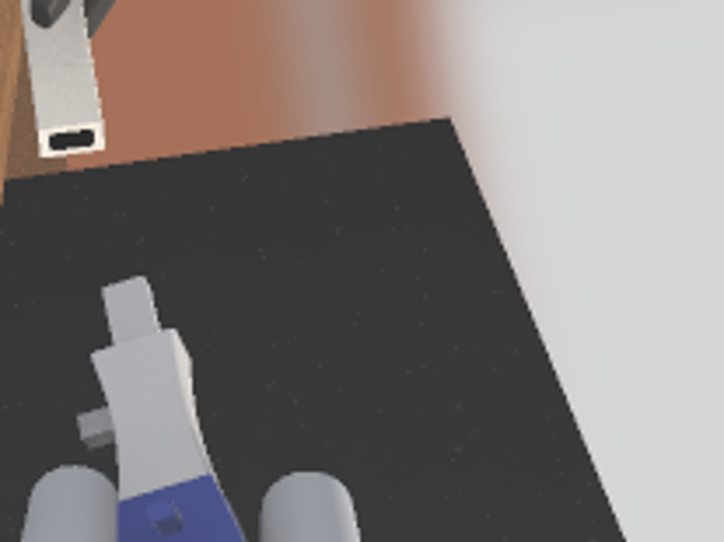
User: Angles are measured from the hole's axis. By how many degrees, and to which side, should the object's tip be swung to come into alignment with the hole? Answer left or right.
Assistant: 3 degrees, right

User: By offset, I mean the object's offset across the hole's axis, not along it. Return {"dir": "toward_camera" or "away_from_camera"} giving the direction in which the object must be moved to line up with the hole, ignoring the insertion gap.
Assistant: {"dir": "away_from_camera"}

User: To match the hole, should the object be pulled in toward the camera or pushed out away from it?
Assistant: Pushed out

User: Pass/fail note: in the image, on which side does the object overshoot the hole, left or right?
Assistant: Right

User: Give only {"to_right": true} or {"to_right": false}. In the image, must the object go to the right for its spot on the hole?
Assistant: {"to_right": false}

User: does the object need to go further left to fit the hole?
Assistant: yes
